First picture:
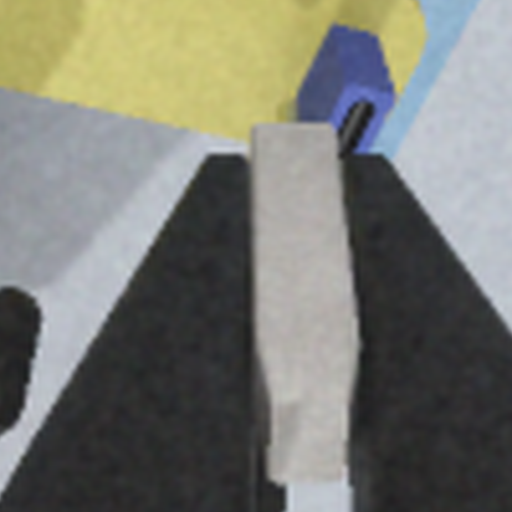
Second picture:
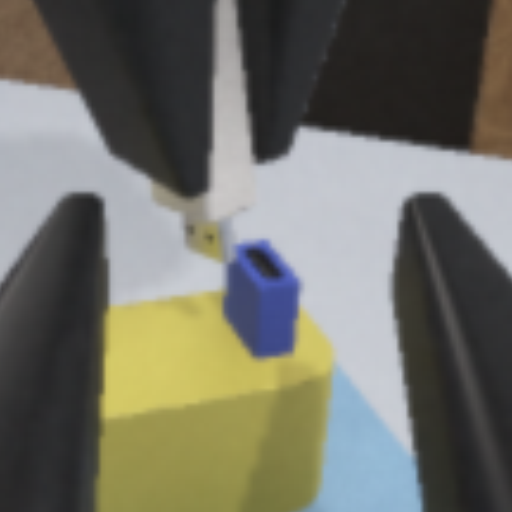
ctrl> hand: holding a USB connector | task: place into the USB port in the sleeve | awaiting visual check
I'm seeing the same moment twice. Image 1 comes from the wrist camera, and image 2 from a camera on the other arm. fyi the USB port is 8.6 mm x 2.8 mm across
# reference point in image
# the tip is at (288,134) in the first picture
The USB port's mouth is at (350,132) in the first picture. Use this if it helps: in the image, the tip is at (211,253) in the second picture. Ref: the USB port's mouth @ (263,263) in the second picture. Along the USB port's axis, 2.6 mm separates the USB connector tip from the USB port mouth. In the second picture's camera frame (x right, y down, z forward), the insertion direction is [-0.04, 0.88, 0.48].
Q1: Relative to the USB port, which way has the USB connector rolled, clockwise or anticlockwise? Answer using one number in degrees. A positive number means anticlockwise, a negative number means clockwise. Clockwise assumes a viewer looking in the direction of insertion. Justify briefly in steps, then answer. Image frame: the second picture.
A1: Across its tip, its midline runs from (203,257) to (218,249)
Matched to the USB port, that would run from (201,256) to (220,251)
So it's rolled about 20° anticlockwise
=> 20

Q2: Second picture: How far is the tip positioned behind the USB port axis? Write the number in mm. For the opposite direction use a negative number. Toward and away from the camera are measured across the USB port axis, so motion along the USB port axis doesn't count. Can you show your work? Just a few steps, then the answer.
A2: The second picture: tip at (211,253), USB port at (263,263)
The first picture: tip at (288,134), USB port at (350,132)
Let g be the gap along the axis, d the offset away from the second picture's camera, and s the offset to the right in the second picture
s ≈ -6.5 mm
In the second picture it looks 0.7 mm out along the axis: 0.87 g + 0.49 d + 0.01 s = 0.7
In the first picture it looks -6.0 mm across the axis (right is positive): 0.85 d + 0.53 s = -6.0
Solving: g = 2.6 mm, d = -3.0 mm
=> -3.0
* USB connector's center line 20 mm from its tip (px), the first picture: (296,252)
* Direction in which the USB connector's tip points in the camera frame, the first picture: [0.00, -0.56, 0.83]
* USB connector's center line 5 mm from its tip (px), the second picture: (206,217)
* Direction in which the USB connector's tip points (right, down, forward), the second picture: [0.12, 0.89, 0.44]
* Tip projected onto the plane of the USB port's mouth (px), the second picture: (210,271)
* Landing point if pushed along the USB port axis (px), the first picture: (285,118)

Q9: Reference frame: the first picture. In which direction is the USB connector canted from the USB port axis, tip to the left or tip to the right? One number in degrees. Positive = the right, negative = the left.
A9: 4

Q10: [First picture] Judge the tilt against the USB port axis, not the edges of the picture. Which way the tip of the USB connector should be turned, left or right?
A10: It should be turned to the left.

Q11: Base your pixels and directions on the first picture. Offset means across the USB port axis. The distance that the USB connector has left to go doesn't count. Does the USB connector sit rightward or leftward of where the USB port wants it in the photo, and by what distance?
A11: Leftward, 6.1 mm
